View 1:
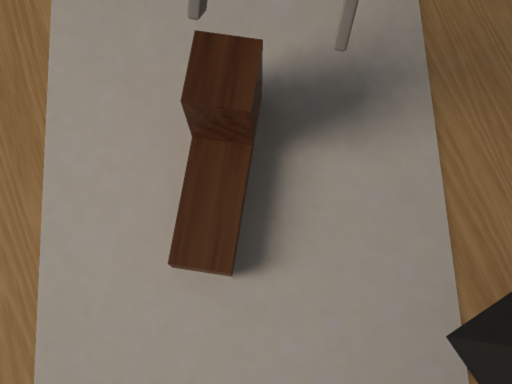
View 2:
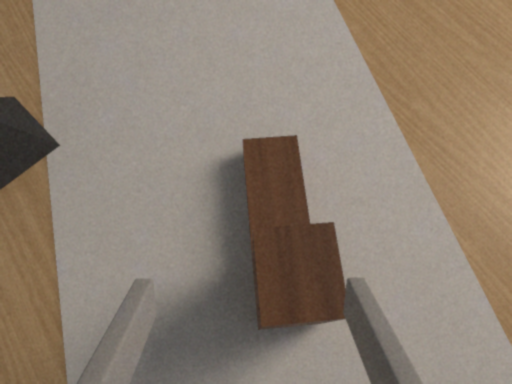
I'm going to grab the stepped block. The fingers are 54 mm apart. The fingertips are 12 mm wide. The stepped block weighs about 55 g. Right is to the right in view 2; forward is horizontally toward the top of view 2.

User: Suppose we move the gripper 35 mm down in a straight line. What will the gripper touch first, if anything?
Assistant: The stepped block
